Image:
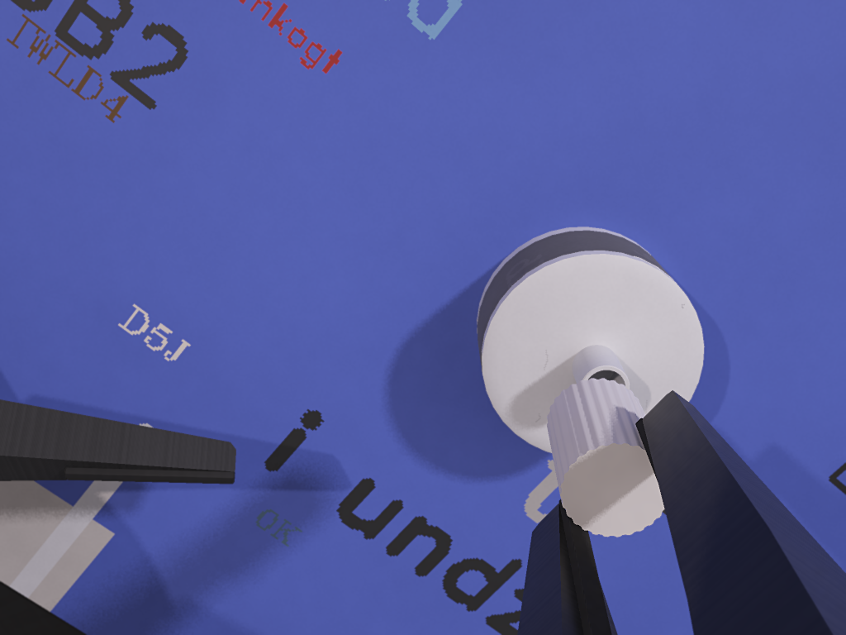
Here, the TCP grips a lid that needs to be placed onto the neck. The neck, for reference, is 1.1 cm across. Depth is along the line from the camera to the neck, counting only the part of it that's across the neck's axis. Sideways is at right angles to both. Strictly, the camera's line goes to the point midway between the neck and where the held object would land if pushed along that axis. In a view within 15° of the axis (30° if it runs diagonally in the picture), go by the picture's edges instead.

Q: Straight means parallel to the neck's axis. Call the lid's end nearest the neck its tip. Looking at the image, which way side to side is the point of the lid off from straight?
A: Right
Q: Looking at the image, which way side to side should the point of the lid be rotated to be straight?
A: Left
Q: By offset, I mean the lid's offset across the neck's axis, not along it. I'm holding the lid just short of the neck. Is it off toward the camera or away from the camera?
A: It's off toward the camera.
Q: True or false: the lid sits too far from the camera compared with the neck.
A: False
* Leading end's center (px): [594, 421]
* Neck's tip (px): [605, 388]
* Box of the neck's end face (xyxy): [580, 365, 629, 410]
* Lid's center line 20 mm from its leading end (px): [612, 479]
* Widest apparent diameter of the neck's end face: 50 px
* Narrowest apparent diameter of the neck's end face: 44 px
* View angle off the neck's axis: 27°
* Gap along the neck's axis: 28 mm
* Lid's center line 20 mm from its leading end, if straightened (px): [616, 474]
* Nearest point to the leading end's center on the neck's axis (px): [632, 448]
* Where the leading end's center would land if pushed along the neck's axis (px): [572, 364]
